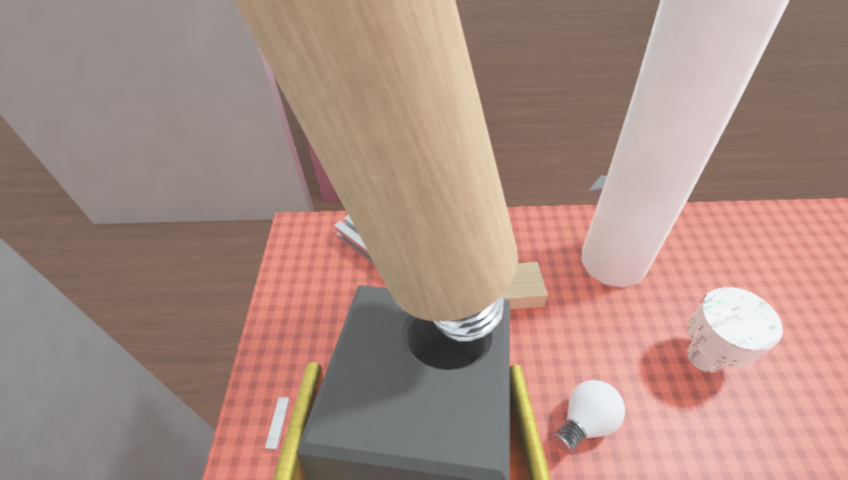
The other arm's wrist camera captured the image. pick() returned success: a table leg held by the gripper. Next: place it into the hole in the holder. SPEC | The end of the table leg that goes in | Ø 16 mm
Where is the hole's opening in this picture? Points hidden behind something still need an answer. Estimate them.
(446, 333)

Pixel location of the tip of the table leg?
(468, 311)

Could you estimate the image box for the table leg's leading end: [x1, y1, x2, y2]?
[437, 284, 501, 340]

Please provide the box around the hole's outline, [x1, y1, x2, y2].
[406, 304, 486, 366]

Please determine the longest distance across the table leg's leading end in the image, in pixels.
66 px

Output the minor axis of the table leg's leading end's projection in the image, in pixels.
54 px

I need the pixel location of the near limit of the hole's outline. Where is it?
(444, 366)

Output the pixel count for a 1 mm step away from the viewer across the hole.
3.5

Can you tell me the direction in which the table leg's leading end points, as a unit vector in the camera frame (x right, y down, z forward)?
[0.28, 0.65, 0.70]

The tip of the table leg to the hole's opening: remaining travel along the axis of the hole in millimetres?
3 mm

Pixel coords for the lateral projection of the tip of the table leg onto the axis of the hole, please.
(447, 323)

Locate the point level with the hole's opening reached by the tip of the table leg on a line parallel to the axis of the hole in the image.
(467, 320)

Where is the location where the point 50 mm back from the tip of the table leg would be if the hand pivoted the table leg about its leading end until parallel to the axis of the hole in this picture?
(487, 86)

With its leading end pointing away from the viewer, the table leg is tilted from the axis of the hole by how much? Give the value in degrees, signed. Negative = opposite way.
11

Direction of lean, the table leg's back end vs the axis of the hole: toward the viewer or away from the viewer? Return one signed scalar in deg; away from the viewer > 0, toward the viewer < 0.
-11

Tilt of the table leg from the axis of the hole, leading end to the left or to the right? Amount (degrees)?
Right, 15 degrees

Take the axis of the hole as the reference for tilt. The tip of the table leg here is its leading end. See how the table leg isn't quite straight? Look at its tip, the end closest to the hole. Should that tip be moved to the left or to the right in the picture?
Left

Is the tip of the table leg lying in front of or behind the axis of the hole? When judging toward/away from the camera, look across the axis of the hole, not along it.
Behind
